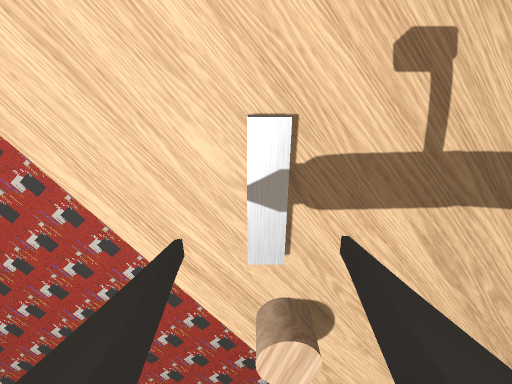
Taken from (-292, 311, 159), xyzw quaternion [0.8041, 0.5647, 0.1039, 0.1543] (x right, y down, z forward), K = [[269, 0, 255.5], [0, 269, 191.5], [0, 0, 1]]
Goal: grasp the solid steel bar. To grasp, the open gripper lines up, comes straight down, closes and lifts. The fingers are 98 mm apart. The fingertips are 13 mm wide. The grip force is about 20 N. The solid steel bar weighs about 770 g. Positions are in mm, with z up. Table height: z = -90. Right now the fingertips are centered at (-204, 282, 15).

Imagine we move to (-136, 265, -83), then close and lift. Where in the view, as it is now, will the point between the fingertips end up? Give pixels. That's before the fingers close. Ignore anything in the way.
(267, 251)

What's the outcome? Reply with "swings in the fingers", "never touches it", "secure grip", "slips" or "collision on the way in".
swings in the fingers

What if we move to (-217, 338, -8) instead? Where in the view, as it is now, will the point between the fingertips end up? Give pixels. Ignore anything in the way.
(334, 186)
